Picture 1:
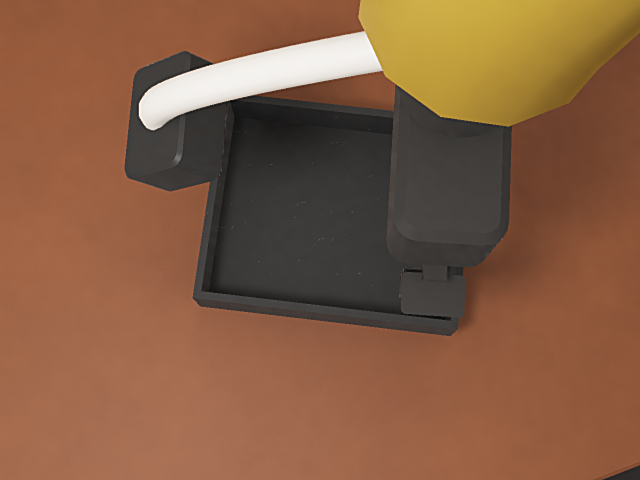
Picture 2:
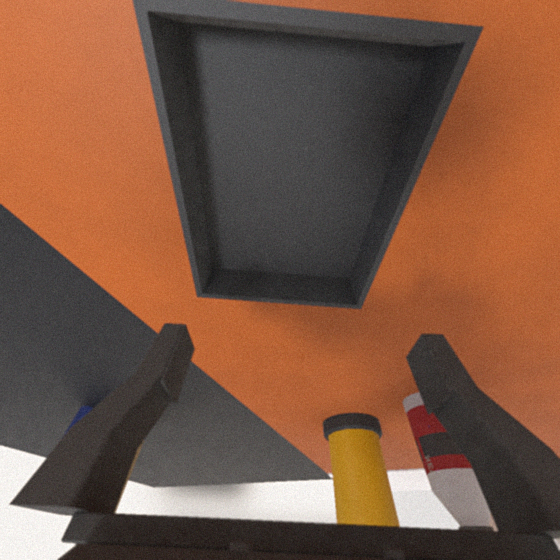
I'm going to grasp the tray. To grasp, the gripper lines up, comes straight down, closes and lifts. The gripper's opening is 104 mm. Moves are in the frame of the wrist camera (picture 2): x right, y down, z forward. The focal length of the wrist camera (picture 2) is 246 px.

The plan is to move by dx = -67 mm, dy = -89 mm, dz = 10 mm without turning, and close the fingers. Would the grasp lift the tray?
Yes

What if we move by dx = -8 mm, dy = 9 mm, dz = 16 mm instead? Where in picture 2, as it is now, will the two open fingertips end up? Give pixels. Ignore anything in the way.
(186, 346) and (381, 354)

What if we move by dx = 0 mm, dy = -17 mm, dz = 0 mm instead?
(191, 301) and (412, 310)
